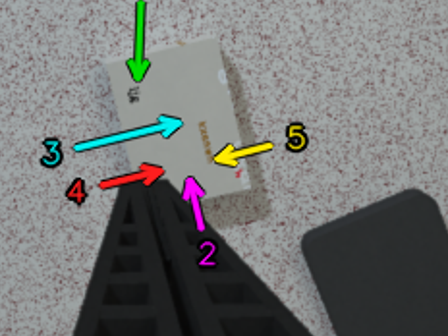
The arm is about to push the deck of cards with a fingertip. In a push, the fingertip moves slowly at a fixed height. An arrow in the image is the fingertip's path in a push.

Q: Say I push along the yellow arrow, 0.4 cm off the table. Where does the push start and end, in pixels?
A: From (269, 145) to (217, 159)

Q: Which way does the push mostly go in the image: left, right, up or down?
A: left

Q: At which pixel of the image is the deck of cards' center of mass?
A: (176, 122)

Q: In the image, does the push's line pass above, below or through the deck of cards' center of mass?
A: Below it

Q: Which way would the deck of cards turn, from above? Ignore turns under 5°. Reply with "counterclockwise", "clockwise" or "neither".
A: clockwise
